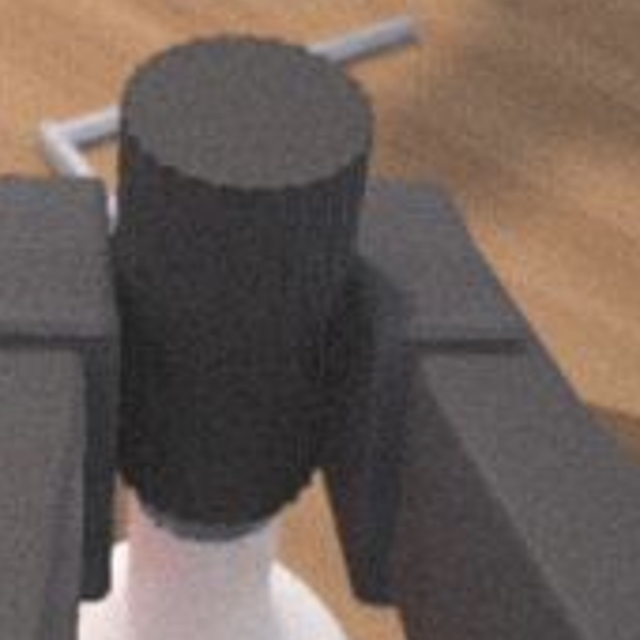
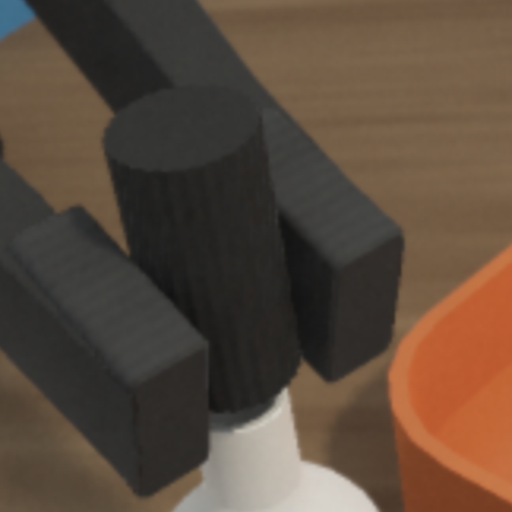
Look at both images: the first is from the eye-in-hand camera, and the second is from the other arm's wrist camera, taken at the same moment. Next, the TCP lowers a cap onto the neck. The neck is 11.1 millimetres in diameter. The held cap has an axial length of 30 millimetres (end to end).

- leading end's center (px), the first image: (212, 440)
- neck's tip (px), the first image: (207, 483)
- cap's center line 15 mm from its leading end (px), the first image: (228, 286)
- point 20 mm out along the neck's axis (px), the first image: (229, 282)
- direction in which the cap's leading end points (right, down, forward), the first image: [-0.01, 0.79, 0.61]
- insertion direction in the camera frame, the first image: [-0.01, 0.79, 0.61]
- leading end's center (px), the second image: (230, 364)
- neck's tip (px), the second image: (236, 396)
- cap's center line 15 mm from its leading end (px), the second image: (207, 251)
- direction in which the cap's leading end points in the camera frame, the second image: [0.12, 0.79, 0.60]
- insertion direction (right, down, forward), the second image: [0.12, 0.79, 0.60]
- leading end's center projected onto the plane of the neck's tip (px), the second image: (237, 396)
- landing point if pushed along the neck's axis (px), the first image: (207, 482)
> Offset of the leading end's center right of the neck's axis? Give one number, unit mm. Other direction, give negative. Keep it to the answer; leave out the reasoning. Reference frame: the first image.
0.0
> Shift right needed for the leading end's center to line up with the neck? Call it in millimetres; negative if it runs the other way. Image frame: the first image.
0.0
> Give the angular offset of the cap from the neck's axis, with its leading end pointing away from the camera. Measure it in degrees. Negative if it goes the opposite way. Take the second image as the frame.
-0.1
